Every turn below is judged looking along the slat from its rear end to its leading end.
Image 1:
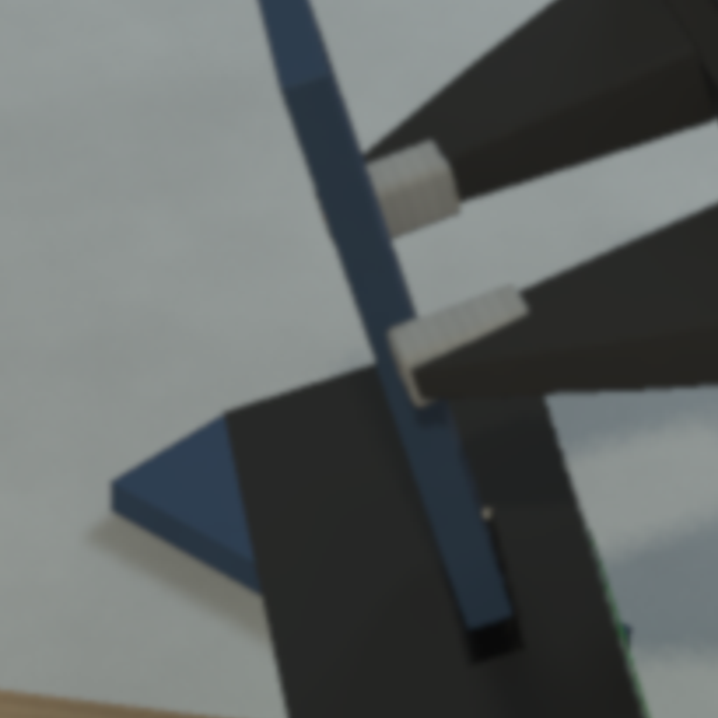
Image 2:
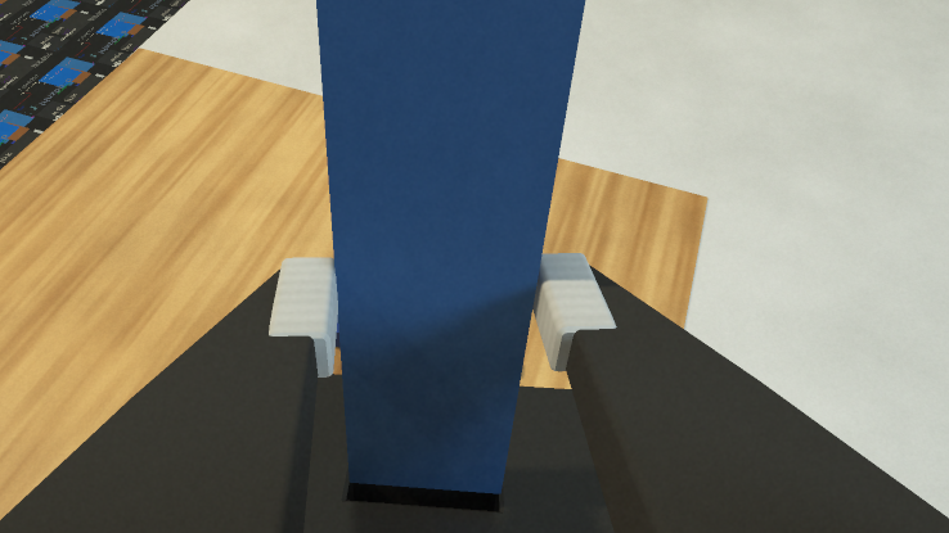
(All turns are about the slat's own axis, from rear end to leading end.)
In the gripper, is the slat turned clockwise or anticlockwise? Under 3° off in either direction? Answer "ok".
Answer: Clockwise
